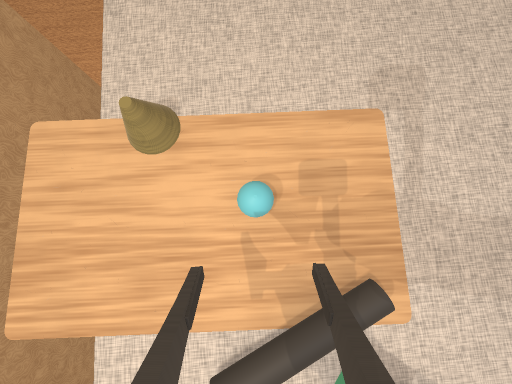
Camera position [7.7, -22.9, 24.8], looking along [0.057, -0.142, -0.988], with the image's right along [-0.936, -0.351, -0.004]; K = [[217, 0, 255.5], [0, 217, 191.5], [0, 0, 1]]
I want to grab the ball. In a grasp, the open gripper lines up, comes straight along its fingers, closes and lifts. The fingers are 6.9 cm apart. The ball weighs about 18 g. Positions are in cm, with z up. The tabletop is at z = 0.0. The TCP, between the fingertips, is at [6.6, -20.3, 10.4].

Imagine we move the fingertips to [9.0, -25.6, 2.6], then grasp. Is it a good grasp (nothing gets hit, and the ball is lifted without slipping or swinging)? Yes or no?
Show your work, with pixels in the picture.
Open fingertips: [220, 197] and [287, 195]
Their height above the table: 2.6 cm
Way in: clear.
The fingers overlap it by 1.5 cm from their tips.
Width at the pads: 3.6 cm
Once gripped, the pads press on it about 15° from head-on.
Weight: about 18 g
Center of mass: [255, 199]
The pads can hold that.
Answer: Yes

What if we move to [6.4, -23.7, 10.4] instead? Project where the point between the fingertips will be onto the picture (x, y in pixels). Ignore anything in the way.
[279, 220]

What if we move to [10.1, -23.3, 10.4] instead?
[225, 206]
